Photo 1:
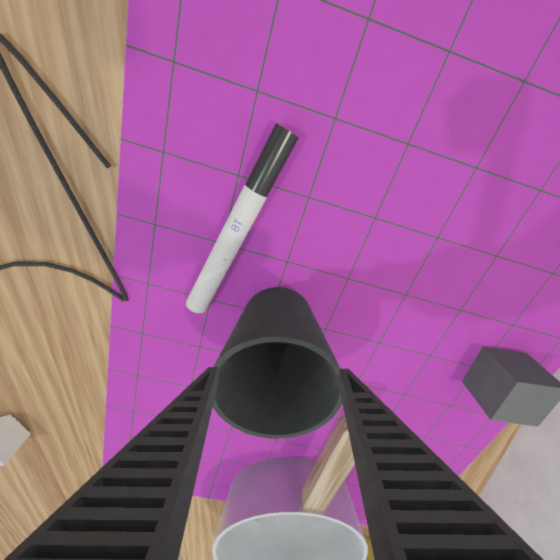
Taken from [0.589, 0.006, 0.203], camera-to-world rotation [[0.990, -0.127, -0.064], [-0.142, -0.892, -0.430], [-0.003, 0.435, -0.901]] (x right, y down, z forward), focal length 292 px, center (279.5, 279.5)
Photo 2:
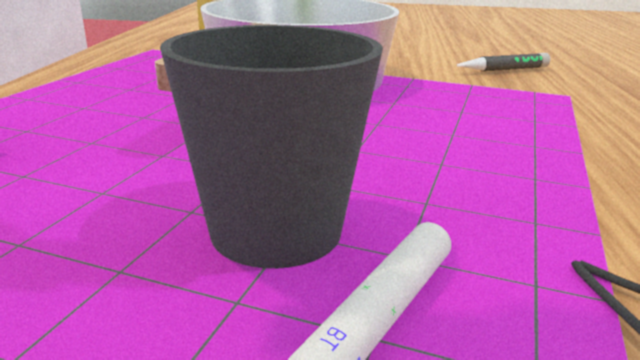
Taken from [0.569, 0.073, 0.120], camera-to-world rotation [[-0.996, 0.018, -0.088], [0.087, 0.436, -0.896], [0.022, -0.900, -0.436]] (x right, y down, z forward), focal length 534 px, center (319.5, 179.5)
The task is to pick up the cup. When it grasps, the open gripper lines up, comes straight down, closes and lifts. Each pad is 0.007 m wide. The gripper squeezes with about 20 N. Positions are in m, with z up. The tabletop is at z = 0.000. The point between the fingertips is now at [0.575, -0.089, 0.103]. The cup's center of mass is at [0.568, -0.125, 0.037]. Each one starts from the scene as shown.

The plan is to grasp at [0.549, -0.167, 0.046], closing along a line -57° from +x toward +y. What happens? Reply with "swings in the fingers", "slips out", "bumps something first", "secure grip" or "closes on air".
bumps something first

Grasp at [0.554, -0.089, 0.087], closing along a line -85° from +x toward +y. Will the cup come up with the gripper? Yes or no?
No

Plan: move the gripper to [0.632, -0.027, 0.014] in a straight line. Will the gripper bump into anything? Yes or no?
No
